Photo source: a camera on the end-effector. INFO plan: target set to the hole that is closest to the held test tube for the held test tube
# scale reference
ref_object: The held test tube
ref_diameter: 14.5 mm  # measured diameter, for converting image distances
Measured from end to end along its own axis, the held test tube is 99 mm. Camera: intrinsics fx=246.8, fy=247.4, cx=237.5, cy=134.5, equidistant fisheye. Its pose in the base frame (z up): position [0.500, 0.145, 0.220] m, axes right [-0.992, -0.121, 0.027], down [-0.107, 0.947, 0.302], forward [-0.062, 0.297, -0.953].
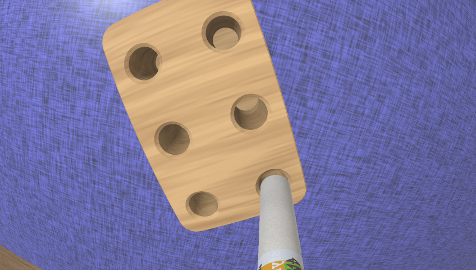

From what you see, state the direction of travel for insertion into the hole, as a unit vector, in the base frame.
[0.00, 0.00, -1.00]

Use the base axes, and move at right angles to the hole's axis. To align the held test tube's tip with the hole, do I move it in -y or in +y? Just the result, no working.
+y
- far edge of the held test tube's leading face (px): (278, 197)
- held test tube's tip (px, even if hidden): (275, 186)

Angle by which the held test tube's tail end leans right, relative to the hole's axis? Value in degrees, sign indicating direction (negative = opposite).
-7.0

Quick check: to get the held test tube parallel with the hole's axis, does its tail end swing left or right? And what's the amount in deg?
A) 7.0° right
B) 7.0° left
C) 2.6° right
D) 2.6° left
A

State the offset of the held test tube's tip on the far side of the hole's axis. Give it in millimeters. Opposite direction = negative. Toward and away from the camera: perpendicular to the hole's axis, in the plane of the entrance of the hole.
-0.8
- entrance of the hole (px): (274, 185)
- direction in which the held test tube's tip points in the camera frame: [0.09, -0.33, 0.94]
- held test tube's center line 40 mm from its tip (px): (279, 244)
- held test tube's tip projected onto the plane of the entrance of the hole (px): (274, 183)
